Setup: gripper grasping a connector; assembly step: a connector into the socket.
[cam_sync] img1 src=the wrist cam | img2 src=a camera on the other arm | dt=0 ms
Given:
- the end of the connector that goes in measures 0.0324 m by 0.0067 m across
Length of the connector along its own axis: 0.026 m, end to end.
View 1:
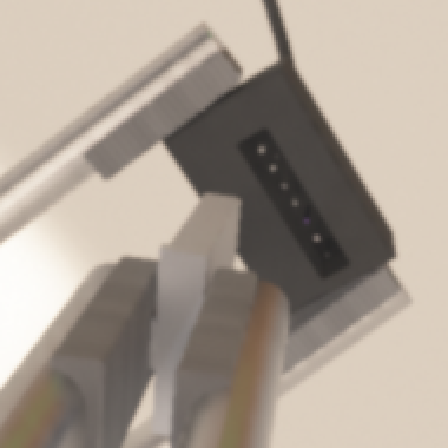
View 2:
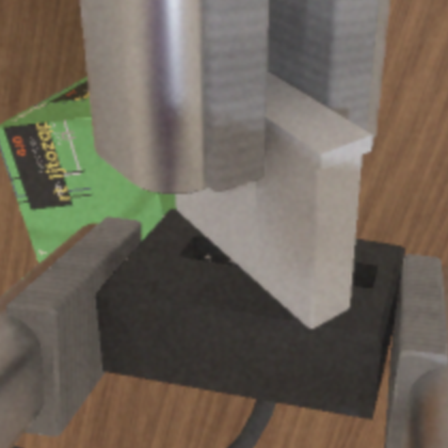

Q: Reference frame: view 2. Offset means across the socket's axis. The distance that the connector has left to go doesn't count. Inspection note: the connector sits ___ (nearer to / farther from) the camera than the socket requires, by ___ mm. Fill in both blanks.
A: Nearer to, 17 mm

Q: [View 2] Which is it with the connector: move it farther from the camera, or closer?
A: Move it farther from the camera, 17 mm.

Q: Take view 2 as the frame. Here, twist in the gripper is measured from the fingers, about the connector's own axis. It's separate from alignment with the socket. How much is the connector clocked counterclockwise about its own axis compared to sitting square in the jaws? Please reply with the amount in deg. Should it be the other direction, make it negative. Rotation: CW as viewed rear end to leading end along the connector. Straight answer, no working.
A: 0

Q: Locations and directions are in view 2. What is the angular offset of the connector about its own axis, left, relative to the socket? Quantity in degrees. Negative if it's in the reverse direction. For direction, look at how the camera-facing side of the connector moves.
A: 37

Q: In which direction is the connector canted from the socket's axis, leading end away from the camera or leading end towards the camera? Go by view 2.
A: Away

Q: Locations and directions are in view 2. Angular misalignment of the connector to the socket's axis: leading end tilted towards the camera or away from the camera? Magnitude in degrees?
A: Away, 5 deg
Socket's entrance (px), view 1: (294, 206)
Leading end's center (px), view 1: (216, 275)
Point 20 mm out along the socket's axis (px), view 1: (287, 242)
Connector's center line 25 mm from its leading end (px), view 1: (179, 345)
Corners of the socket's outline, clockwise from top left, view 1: (235, 144), (266, 126), (351, 264), (321, 280)
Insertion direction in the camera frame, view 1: [0.02, -0.33, 0.94]
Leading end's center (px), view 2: (257, 255)
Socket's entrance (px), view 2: (280, 261)
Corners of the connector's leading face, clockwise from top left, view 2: (175, 209), (214, 195), (351, 308), (311, 331)
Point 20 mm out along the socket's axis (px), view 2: (283, 153)
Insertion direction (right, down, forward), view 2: [-0.11, 0.88, 0.47]
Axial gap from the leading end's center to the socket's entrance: 12 mm
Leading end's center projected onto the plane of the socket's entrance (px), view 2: (256, 324)
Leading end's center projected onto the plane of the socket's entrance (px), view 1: (225, 251)

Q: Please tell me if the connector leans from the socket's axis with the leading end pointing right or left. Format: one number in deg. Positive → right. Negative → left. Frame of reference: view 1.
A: 3

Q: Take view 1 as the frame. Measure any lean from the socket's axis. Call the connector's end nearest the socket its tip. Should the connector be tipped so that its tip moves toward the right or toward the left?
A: Its tip should move toward the left.
